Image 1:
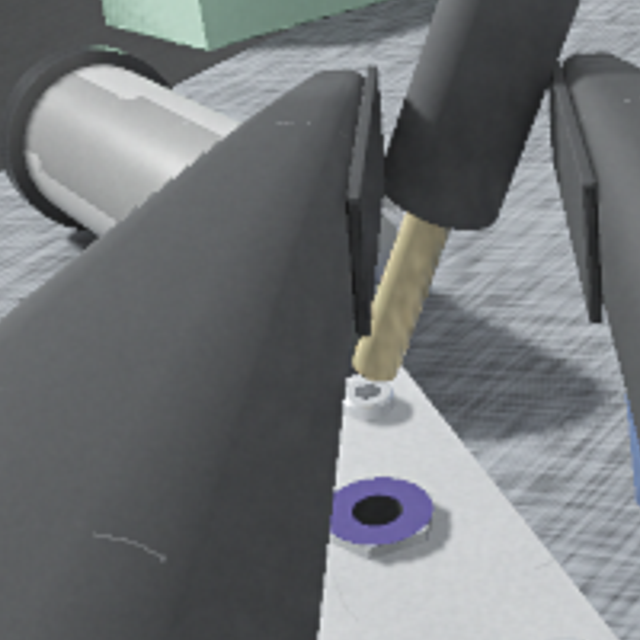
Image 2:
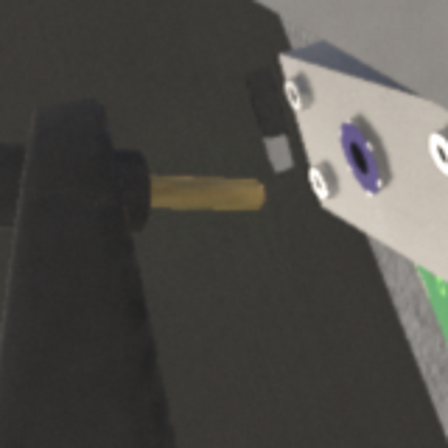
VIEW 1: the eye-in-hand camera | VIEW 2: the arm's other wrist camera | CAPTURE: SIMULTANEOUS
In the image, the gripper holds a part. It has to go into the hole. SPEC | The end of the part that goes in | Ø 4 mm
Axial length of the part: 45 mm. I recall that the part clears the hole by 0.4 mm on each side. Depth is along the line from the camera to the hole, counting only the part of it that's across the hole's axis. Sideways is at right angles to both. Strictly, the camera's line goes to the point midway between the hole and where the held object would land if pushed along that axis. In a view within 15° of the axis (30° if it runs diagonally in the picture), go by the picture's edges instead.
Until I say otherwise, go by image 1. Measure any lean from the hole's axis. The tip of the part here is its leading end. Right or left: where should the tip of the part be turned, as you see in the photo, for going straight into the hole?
right
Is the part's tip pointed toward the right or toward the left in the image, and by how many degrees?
Toward the left, 22°
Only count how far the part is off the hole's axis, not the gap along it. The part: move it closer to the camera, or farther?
Farther
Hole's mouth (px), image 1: [377, 510]
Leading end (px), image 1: [373, 373]
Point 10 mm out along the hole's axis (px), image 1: [368, 418]
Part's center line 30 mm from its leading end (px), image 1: [484, 68]
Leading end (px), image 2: [259, 195]
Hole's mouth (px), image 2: [359, 157]
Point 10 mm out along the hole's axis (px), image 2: [293, 178]
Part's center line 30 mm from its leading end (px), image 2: [49, 187]
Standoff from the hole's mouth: 16.0 mm
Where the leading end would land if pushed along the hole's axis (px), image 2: [366, 161]
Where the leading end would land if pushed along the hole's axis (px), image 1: [387, 524]
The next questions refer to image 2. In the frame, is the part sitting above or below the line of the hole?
Below
